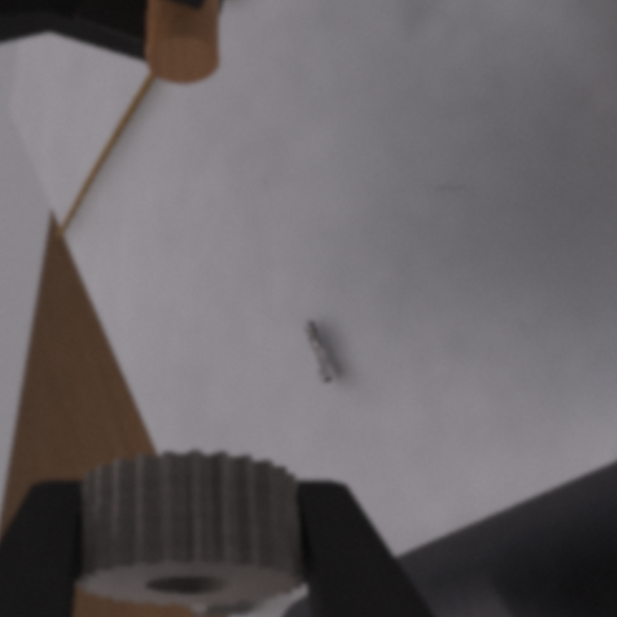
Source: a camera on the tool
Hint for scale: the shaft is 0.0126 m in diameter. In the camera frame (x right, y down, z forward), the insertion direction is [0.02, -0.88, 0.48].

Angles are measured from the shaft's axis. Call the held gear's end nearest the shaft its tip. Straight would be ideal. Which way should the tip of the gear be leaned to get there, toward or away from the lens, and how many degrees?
Toward the lens, 4°

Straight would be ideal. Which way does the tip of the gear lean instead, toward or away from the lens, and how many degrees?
Away from the lens, 4°

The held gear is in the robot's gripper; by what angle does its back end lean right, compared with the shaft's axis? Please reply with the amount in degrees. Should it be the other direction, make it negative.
1

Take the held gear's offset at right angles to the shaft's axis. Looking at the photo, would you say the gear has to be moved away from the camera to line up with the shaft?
No

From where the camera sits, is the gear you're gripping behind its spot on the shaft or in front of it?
Behind

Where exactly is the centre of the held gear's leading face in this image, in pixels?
[188, 484]

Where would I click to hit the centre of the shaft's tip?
[182, 61]

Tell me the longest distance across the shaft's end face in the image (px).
73

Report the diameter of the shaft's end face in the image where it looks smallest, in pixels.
47

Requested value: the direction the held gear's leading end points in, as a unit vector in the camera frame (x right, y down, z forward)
[0.00, -0.84, 0.55]

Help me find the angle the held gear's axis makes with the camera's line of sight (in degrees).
74

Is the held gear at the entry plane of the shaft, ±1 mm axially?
no

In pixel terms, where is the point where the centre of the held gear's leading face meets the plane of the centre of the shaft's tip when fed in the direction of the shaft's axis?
[190, 117]

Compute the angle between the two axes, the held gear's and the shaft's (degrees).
5
